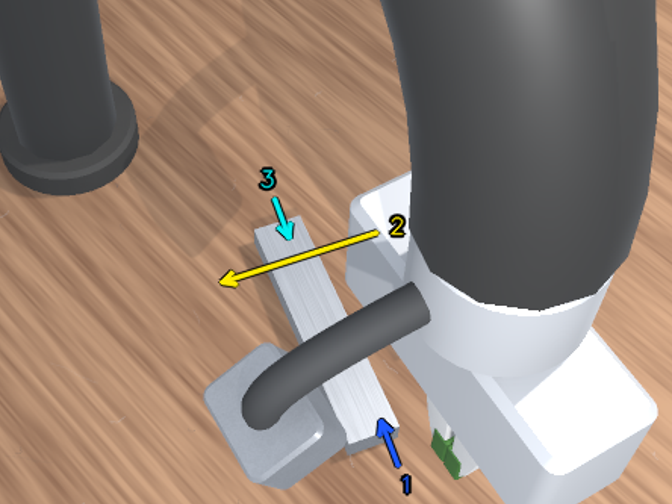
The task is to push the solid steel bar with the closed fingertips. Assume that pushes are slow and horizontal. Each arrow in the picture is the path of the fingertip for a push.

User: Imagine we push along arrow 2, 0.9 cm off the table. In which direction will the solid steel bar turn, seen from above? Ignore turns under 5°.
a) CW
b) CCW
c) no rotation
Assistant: b
